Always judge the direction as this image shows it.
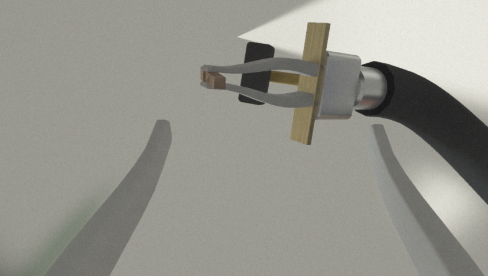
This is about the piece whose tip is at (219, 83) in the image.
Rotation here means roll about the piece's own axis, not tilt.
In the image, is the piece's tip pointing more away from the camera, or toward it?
Toward
